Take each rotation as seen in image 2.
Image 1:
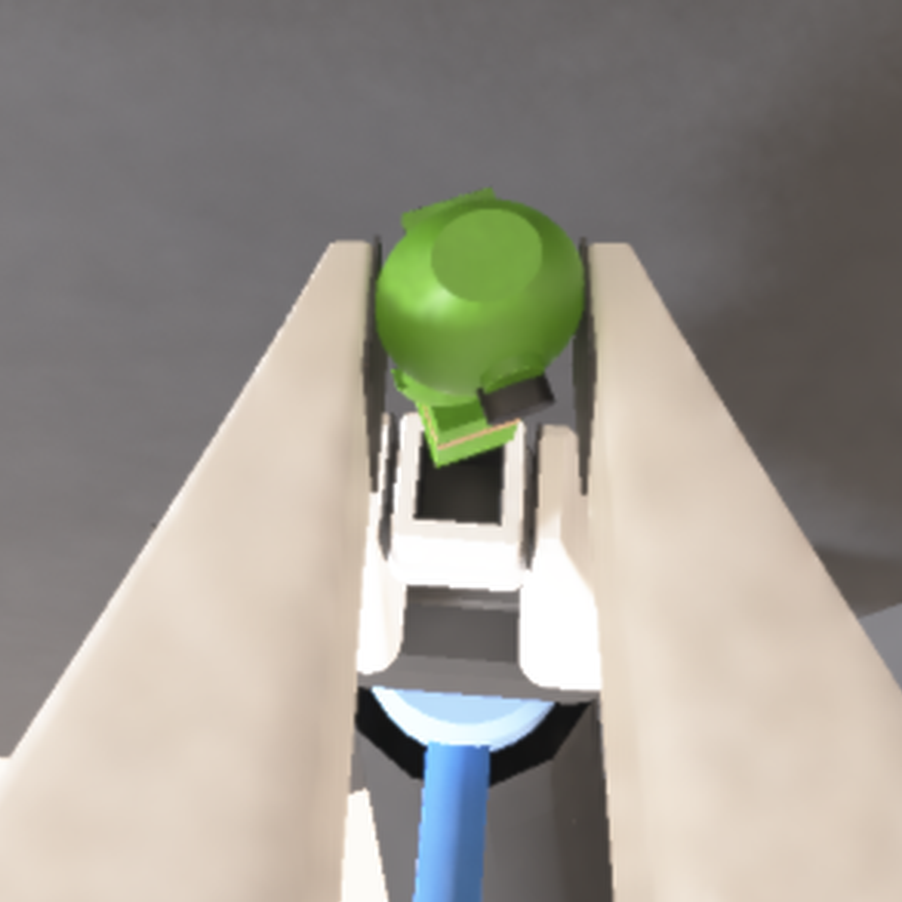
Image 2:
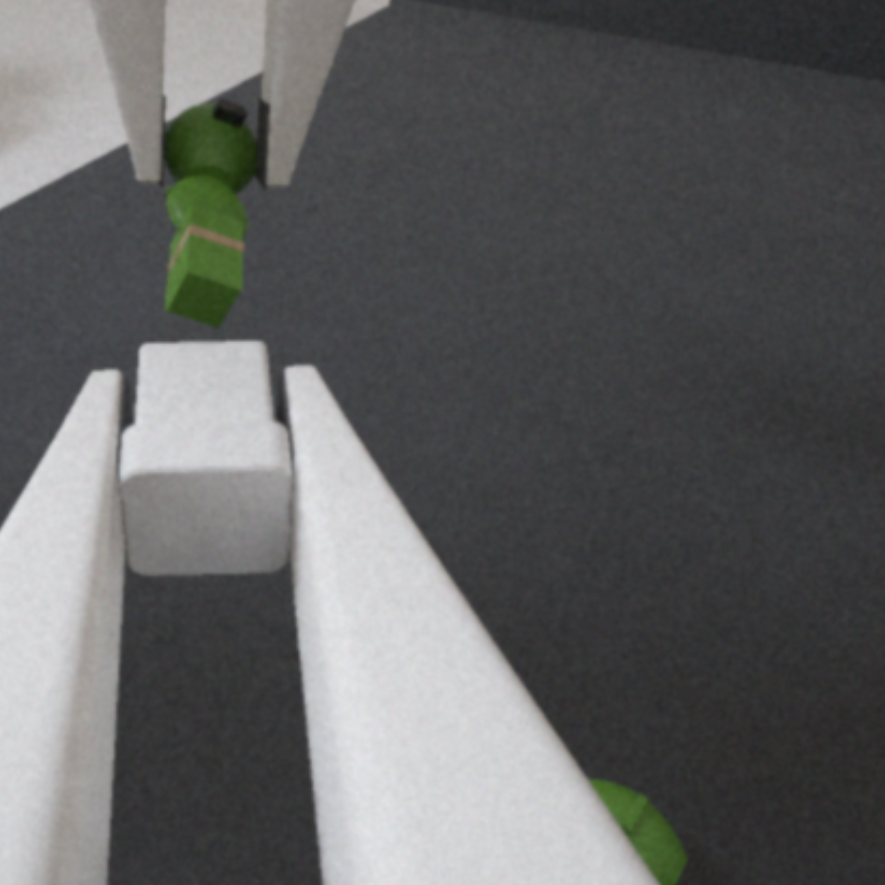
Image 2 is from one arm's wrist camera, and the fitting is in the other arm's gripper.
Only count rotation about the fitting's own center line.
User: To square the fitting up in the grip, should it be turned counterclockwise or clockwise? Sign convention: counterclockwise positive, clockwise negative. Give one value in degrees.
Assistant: 20
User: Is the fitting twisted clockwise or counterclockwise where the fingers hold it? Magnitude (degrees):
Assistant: Clockwise, 20 degrees
